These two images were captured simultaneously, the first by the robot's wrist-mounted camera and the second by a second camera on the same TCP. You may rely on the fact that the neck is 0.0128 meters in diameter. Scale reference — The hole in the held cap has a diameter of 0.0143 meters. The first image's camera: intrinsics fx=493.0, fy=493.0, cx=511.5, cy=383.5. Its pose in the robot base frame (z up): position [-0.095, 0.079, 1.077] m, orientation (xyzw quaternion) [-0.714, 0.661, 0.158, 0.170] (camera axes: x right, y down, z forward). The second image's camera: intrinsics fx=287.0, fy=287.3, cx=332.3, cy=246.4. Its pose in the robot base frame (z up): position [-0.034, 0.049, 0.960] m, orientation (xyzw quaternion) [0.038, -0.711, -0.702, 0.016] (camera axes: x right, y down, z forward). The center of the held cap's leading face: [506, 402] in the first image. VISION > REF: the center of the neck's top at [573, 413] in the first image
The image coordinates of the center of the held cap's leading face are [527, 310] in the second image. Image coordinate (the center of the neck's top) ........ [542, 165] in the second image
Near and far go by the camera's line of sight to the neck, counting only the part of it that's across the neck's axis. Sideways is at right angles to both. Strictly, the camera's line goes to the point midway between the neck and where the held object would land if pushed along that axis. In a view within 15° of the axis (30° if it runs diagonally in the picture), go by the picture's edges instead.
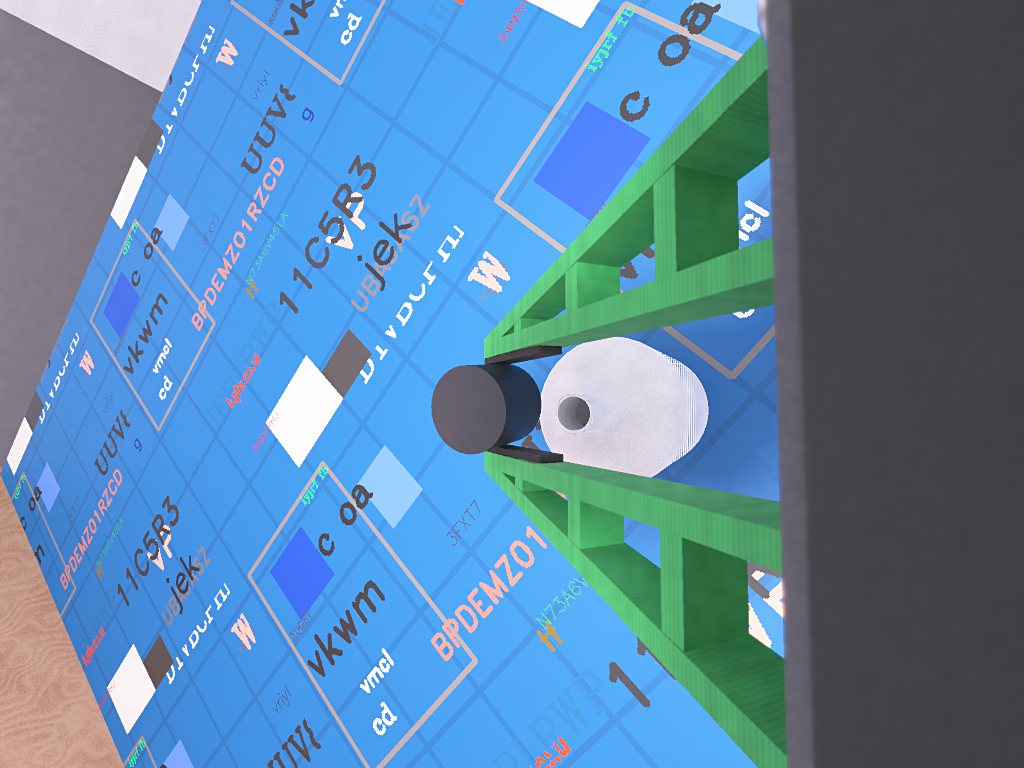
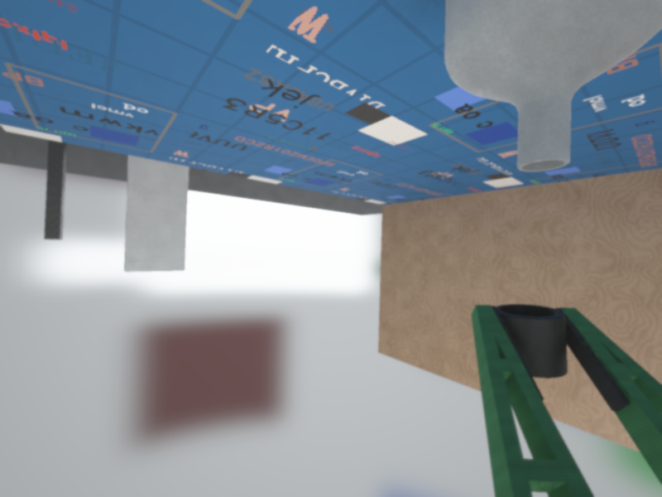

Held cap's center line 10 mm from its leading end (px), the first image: [483, 407]
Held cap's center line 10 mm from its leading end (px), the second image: [528, 343]
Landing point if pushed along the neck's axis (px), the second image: [529, 166]
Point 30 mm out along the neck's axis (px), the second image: [540, 265]
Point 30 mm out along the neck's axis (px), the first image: [533, 415]
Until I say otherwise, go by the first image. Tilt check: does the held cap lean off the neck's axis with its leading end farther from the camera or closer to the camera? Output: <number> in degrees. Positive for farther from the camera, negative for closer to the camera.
-2
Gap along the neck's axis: 43.6 mm
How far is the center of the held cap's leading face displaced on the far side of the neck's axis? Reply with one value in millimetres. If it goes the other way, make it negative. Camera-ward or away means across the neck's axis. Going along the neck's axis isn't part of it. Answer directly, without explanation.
+0.6
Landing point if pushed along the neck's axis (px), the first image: [571, 402]
